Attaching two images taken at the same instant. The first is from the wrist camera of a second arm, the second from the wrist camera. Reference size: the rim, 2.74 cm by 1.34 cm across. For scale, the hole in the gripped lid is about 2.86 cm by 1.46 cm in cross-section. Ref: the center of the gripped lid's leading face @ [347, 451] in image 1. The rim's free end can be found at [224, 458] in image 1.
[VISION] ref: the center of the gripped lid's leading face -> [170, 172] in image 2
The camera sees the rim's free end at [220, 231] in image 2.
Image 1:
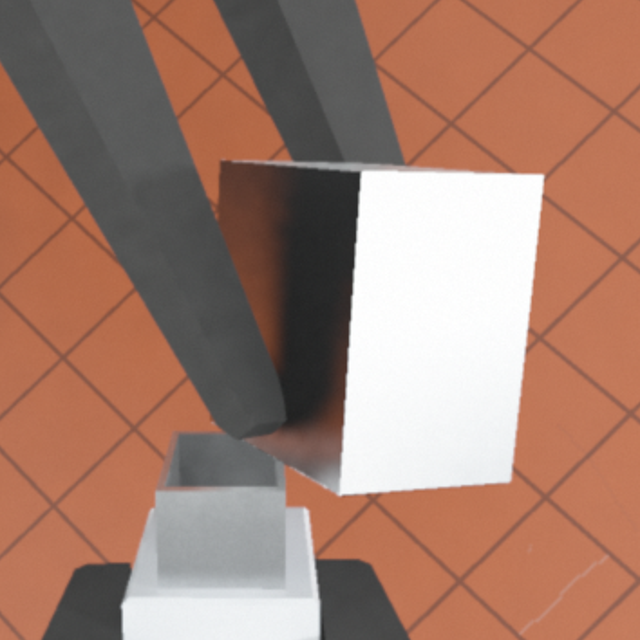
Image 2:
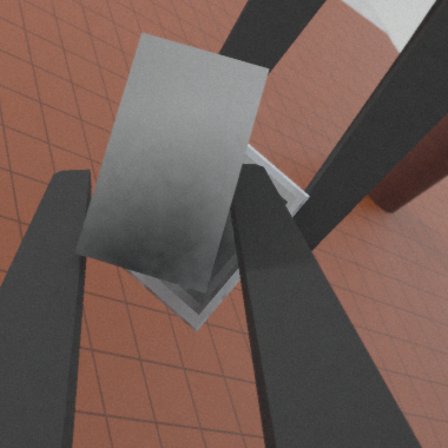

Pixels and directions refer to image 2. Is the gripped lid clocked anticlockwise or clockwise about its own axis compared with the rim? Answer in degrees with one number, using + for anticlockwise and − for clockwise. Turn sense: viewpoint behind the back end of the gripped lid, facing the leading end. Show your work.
Across its leading end, its midline runs from [119, 157] to [222, 188]
Matched to the rim, that would run from [129, 137] to [211, 208]
So it's rolled about 24° anticlockwise
Answer: 24
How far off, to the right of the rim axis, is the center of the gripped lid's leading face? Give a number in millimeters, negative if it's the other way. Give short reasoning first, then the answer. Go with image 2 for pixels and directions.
Leading end at [170, 172], rim at [220, 231]
Gap along the axis ≈ 1.3 mm
Pushed straight on, it lands at [170, 173]
Its miss has a component of 49.6 px to the left
Scale that way ≈ 5.55 px/mm
Offset = 49.6 / 5.55 = 8.9 mm
Answer: -8.9
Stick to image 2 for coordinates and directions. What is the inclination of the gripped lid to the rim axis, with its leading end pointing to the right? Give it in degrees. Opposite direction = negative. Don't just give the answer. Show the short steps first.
Leading end at [170, 172]
30 mm back along its center line: [173, 160]
If it were straight, that would be at [181, 166]
The difference has a component of 8.4 px to the left
At about 6.95 px/mm, that's 8.4 / 6.95 = 1.2 mm
Its back end leans asin(1.2 / 30) = 2° that way, so its leading end points to the right
Answer: 2
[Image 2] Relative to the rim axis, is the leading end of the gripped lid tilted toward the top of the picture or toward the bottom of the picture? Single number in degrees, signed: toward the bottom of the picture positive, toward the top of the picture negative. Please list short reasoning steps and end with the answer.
Leading end at [170, 172]
30 mm back along its center line: [173, 160]
If it were straight, that would be at [181, 166]
The difference has a component of 5.9 px toward the top of the picture
At about 6.96 px/mm, that's 5.9 / 6.96 = 0.8 mm
Its back end leans asin(0.8 / 30) = 2° that way, so its leading end points toward the bottom of the picture
Answer: 2
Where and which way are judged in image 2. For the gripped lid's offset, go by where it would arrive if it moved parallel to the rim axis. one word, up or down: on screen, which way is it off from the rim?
up
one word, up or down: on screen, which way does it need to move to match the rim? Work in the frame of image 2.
down
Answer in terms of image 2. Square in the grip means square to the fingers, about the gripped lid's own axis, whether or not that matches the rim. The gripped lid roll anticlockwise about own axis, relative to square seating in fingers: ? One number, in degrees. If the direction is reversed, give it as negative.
-18
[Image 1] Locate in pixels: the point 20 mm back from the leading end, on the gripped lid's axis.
[360, 267]
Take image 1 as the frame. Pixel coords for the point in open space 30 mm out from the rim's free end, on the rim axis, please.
[222, 184]
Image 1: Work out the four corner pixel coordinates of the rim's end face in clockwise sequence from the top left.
[173, 430], [282, 430], [286, 491], [155, 491]
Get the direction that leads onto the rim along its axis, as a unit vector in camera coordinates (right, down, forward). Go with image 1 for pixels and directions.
[0.02, 0.96, 0.28]
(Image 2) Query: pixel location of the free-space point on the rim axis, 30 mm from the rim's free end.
[243, 239]
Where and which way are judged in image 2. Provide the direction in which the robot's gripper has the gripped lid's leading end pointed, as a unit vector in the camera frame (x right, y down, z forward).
[0.03, 0.13, 0.99]
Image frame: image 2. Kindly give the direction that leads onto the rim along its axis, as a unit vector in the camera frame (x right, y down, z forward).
[-0.02, 0.10, 1.00]
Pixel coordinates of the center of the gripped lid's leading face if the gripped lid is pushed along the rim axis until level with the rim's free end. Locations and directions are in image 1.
[347, 462]
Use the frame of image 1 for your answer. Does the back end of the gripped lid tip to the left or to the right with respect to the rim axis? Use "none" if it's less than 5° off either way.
none
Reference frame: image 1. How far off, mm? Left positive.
-13.7 mm
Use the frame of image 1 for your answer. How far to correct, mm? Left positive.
13.7 mm
